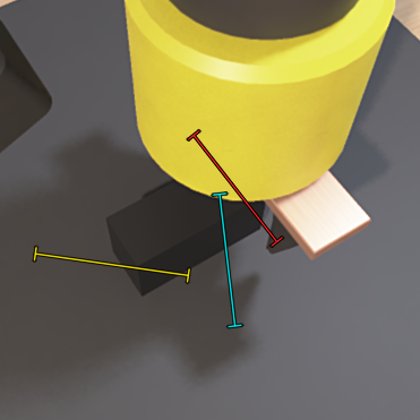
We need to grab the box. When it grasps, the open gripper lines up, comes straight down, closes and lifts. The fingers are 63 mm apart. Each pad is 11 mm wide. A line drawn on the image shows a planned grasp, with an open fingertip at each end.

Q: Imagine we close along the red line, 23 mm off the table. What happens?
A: It's held firmly, and lifts cleanly.
